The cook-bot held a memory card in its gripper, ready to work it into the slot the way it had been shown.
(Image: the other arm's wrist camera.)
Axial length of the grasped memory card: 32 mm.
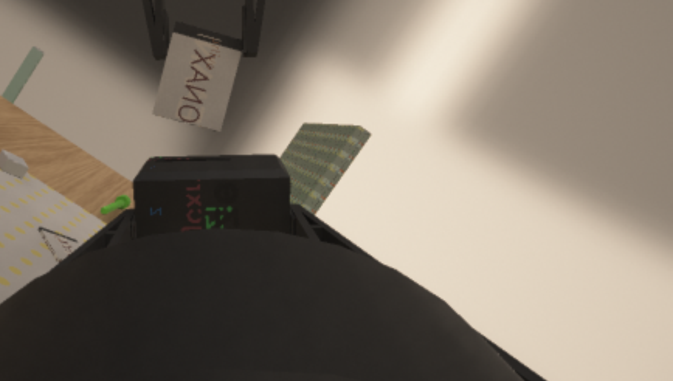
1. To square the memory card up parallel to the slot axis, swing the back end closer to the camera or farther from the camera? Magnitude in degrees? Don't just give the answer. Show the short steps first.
If it were straight, the memory card would be seen about 83° from end-on
It's seen about 91° from end-on
Its back end leans 91 - 83 = 8° farther from the camera, so its leading end points closer to the camera
=> 8 degrees closer

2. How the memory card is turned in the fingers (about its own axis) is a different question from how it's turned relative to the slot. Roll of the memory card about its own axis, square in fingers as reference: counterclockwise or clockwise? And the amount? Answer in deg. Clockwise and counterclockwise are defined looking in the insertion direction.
7 degrees counterclockwise

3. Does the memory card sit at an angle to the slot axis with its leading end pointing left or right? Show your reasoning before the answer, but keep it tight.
Leading end at (186, 123)
30 mm back along its center line: (208, 37)
If it were straight, that would be at (182, 32)
The difference has a component of 26.0 px right
At about 3.0 px/mm, that's 26.0 / 3.0 = 8.7 mm
Its back end leans asin(8.7 / 30) = 17° that way, so its leading end points left
=> Left

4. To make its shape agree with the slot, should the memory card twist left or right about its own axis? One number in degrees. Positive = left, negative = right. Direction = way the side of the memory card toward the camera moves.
+6
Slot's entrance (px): (192, 159)
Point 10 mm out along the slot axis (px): (191, 131)
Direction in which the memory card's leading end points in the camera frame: [-0.25, 0.96, 0.08]
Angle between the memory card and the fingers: 16 degrees
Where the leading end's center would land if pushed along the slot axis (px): (187, 162)
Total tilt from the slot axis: 19 degrees
